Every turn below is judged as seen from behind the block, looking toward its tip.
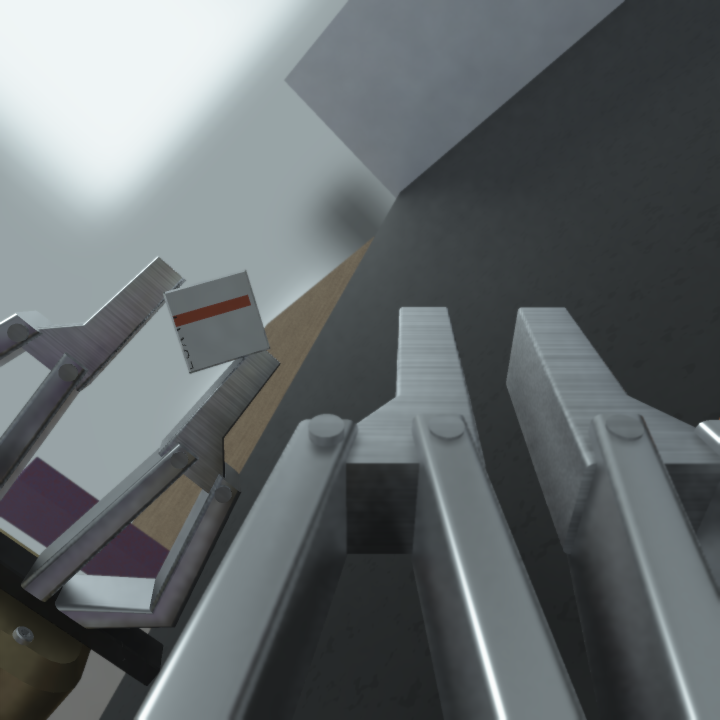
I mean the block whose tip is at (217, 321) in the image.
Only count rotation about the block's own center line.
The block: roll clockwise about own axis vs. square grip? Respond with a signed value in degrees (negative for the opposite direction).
-31
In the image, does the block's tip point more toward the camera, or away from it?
Toward
